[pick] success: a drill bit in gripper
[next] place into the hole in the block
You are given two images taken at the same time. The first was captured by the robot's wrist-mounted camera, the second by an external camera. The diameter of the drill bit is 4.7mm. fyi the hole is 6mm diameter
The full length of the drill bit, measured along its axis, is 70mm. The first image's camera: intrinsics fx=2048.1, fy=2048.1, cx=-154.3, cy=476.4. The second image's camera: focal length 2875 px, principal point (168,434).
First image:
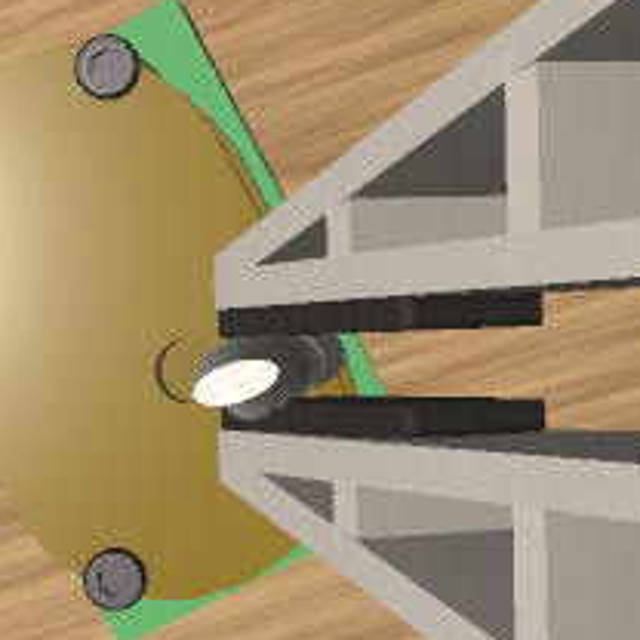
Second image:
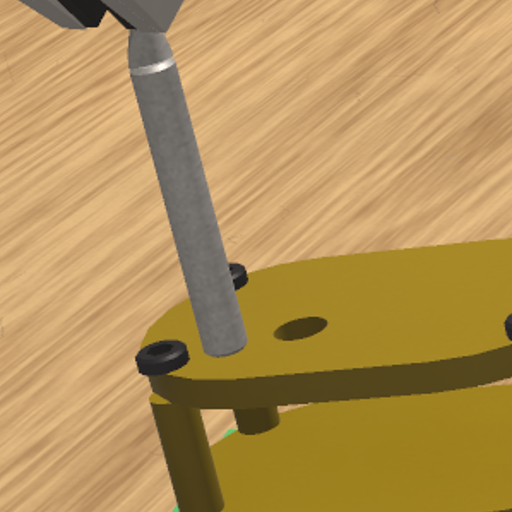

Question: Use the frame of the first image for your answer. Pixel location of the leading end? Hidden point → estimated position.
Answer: (317,355)

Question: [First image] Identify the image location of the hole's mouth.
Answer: (188,370)

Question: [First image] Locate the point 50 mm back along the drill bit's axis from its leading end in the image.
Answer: (267,372)

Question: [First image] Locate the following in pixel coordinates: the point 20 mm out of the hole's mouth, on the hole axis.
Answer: (157,375)

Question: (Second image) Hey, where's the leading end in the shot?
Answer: (226,349)

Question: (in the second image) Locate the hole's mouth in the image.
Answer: (300,328)

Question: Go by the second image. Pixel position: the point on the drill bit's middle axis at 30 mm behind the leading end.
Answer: (155,77)

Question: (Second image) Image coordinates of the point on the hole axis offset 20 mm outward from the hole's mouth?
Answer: (257,153)

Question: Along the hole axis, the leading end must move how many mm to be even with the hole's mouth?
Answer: 3 mm

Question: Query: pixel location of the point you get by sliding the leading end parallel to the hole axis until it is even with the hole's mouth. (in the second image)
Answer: (233,375)

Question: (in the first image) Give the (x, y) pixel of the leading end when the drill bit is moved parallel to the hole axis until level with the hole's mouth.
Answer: (320,355)

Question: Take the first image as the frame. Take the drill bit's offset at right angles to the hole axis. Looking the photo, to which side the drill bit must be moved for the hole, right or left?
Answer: Left

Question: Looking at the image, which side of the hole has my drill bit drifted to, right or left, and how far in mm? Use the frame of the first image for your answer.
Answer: Right, 11 mm

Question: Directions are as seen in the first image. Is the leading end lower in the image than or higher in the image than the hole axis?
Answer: Higher

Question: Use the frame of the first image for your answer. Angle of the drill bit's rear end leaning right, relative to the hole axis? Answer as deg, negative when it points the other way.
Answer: 0

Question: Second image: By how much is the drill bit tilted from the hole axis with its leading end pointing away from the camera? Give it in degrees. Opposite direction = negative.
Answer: 0
